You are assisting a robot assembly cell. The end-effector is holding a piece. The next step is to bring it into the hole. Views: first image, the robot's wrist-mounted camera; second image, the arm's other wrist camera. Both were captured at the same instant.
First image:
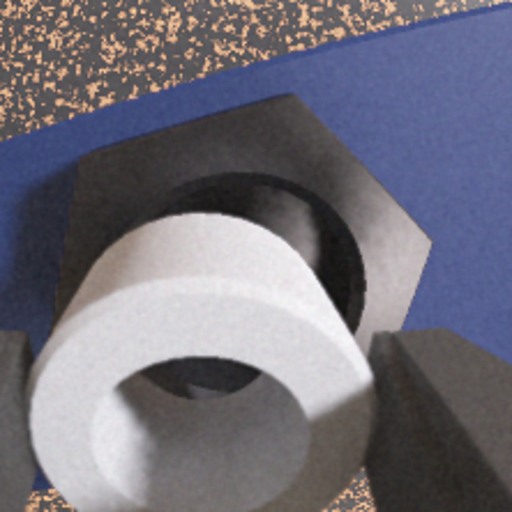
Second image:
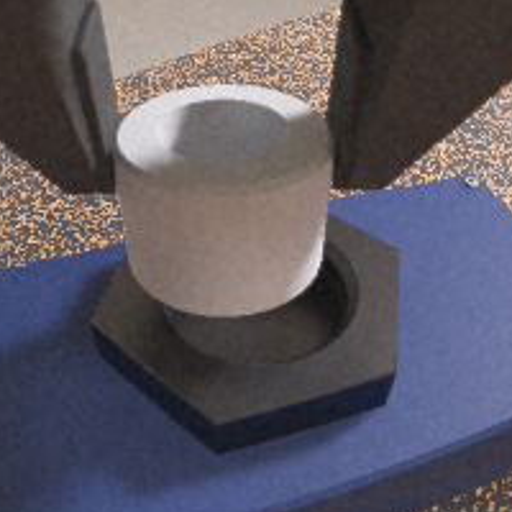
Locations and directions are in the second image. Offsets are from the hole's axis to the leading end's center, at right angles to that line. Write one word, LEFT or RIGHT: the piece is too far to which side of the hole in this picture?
LEFT
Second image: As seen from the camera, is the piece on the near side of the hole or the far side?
near
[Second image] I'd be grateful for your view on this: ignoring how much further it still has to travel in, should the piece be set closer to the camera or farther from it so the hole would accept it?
farther
